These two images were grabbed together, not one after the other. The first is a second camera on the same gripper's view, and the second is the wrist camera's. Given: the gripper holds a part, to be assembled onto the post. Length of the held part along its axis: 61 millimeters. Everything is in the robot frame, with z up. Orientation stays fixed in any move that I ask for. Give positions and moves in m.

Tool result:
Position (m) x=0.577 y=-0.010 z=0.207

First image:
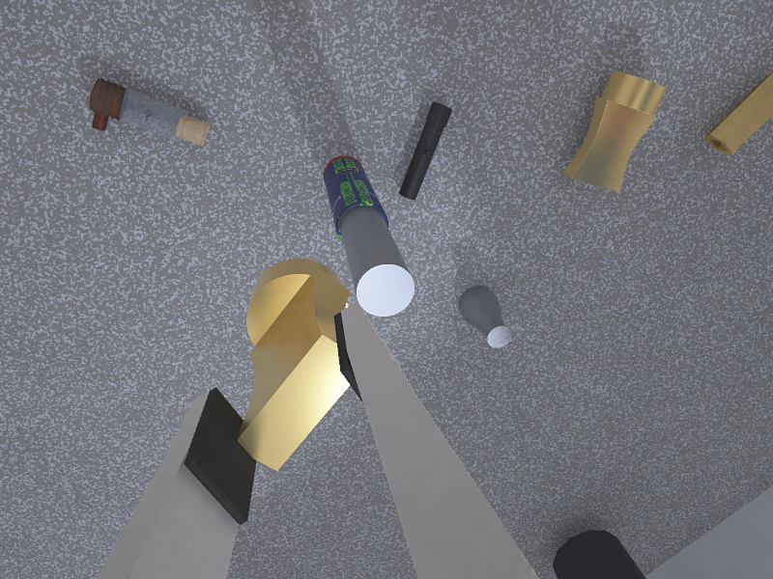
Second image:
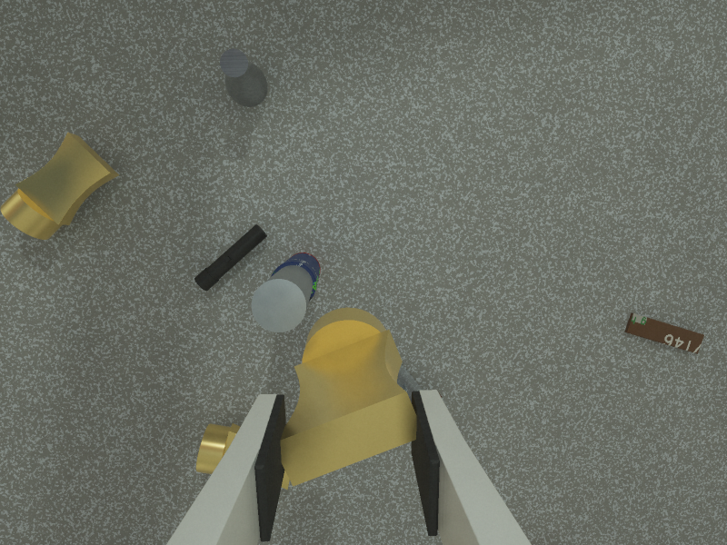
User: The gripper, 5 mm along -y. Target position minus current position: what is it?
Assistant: x=0.000 y=-0.005 z=0.000
